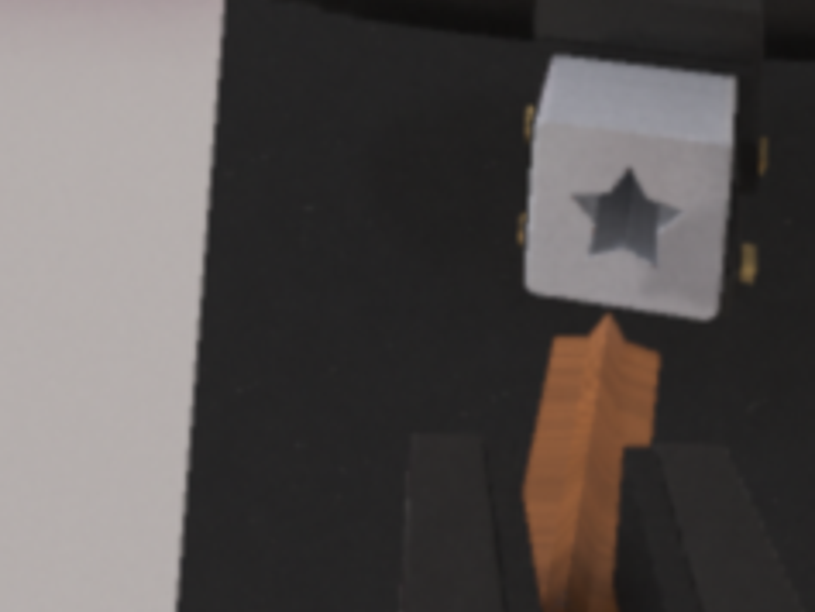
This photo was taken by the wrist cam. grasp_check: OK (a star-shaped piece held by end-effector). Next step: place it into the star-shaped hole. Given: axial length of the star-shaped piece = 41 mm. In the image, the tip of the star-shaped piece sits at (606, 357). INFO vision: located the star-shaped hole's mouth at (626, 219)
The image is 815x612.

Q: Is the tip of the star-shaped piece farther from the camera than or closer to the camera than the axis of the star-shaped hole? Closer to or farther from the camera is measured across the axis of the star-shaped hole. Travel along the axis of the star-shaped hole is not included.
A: Farther

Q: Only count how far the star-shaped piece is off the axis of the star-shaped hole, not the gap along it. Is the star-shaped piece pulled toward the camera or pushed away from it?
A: pushed

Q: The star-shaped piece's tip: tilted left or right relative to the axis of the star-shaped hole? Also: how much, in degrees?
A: 0 degrees

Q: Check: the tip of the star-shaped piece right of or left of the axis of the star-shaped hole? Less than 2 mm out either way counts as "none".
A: none
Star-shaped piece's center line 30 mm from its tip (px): (571, 584)
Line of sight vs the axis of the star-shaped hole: 29 degrees
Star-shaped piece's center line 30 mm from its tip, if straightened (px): (574, 585)
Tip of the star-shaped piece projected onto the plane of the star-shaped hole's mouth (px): (615, 288)
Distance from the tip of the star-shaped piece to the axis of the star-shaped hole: 7.4 mm
